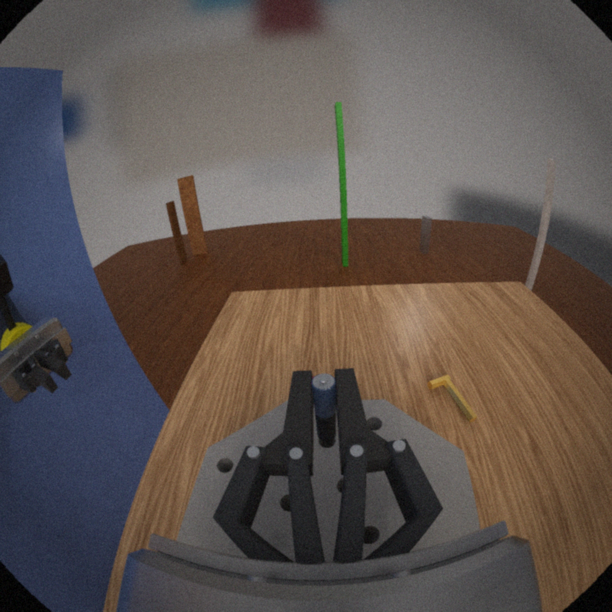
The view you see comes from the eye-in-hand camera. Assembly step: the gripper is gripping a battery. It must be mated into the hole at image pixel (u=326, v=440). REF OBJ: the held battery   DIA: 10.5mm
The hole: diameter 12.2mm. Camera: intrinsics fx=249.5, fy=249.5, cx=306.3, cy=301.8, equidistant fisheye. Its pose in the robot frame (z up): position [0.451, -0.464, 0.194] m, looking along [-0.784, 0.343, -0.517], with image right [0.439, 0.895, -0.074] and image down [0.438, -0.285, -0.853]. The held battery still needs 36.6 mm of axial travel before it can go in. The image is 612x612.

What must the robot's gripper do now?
Swing the battery's tail end 4° toward the camera, pivoting on its tip. Move the battery 14.6 mm away from the camera. Then guide it straight in.
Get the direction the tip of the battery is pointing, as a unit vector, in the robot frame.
[0.07, -0.02, -1.00]
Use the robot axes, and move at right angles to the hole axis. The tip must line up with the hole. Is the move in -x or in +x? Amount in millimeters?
13.0 mm -x
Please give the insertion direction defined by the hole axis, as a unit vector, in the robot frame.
[0.00, 0.00, -1.00]
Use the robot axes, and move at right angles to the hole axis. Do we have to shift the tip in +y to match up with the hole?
yes
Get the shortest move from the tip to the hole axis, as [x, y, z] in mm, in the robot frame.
[-13.0, 6.7, 0.0]
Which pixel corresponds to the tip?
(326, 434)
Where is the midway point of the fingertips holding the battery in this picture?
(323, 379)
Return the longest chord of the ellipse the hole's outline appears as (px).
17
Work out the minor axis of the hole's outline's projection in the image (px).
15
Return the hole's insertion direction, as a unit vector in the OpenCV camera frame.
[0.07, 0.85, 0.52]
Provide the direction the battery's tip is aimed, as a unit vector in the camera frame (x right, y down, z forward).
[0.09, 0.89, 0.46]
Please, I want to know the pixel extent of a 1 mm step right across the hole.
1.4
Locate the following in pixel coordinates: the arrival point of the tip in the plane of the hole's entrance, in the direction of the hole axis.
(327, 458)
